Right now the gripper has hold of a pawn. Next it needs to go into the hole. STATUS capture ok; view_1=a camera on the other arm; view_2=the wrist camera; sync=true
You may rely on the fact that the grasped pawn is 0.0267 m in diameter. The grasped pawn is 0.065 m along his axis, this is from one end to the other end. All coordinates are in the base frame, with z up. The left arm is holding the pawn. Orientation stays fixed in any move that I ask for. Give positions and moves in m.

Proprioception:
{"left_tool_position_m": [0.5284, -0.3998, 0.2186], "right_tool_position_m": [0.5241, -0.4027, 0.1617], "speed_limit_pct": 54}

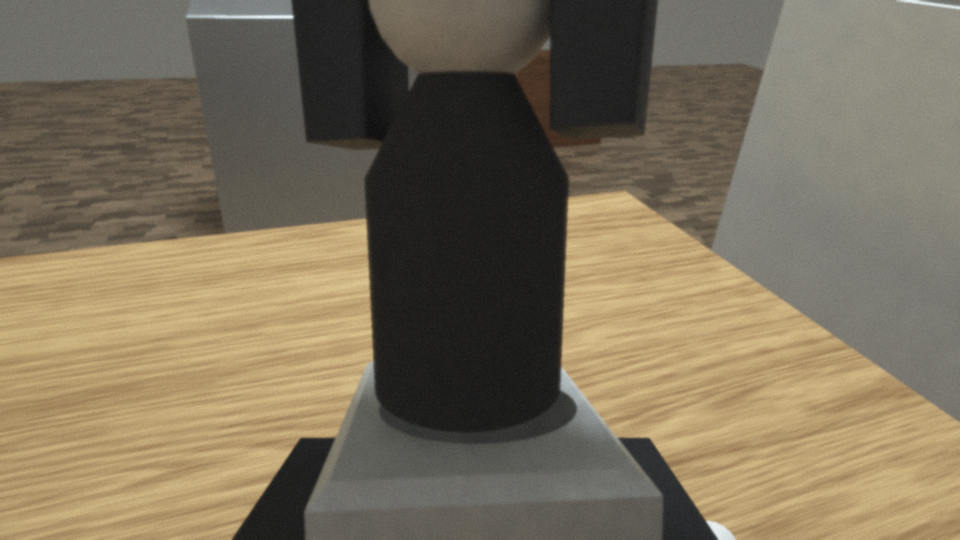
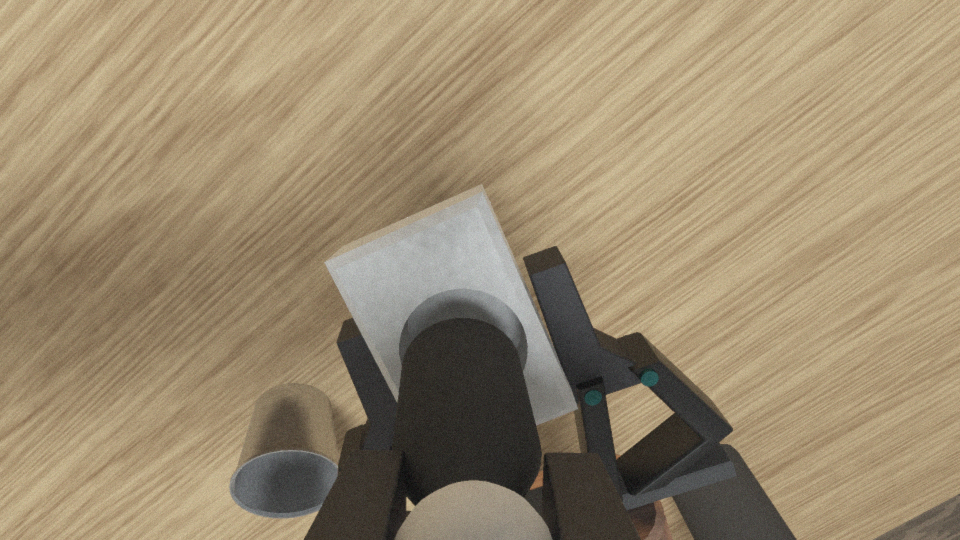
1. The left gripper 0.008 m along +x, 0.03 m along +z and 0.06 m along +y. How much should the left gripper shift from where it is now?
[0.0080, 0.0600, 0.0300]
